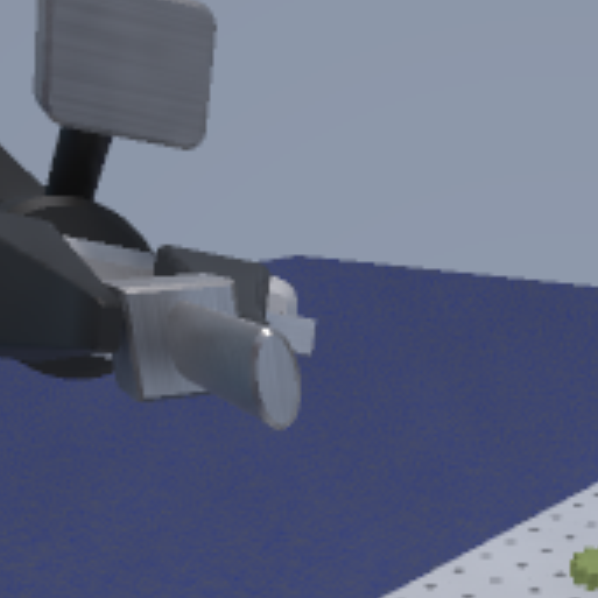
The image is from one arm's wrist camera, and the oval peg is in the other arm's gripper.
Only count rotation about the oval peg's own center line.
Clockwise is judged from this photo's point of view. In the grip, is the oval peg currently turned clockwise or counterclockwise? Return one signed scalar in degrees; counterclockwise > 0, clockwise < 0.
15

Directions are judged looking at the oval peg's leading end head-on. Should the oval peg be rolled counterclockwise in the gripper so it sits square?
no

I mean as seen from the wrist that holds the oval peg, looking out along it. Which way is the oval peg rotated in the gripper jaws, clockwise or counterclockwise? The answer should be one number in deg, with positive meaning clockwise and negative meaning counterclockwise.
15

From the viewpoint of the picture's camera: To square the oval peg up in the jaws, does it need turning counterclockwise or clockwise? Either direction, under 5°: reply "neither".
clockwise
